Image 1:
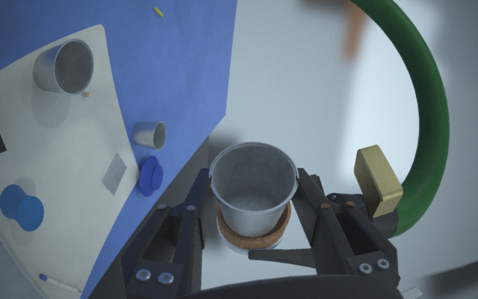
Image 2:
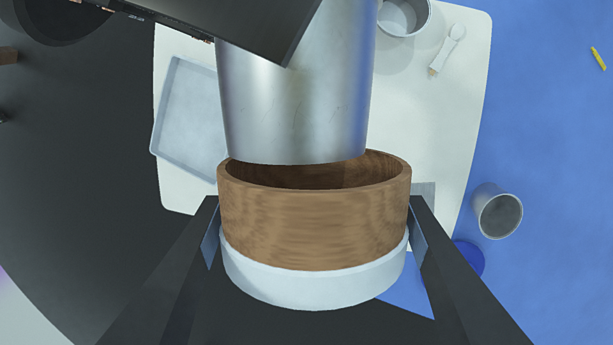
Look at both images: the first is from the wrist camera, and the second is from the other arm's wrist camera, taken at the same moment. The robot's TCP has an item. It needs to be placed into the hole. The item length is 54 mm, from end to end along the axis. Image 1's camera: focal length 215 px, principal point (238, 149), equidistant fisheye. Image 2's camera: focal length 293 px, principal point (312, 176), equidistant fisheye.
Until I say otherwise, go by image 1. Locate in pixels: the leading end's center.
(251, 210)
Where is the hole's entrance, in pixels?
(253, 206)
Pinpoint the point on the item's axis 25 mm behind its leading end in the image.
(252, 195)
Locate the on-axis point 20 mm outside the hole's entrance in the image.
(255, 194)
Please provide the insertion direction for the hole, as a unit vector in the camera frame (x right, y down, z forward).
[0.00, 0.71, 0.71]
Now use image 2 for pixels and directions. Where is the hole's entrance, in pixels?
(314, 161)
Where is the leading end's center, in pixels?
(296, 148)
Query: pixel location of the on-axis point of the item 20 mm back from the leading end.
(295, 93)
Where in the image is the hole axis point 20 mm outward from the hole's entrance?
(314, 104)
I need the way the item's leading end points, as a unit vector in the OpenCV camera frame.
[0.01, 0.96, 0.27]
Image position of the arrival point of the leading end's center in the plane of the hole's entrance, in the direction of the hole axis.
(296, 159)
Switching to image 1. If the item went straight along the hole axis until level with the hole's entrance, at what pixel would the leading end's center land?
(251, 212)
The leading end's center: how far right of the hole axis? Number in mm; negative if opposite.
-1.9
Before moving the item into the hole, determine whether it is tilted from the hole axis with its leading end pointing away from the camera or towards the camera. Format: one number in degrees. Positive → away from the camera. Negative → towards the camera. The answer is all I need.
0
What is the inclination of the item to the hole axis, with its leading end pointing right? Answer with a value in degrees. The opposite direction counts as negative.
+1
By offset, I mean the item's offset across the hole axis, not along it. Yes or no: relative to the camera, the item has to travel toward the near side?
No
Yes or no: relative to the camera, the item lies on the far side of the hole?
No
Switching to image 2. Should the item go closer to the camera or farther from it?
Closer
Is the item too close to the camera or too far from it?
Too far
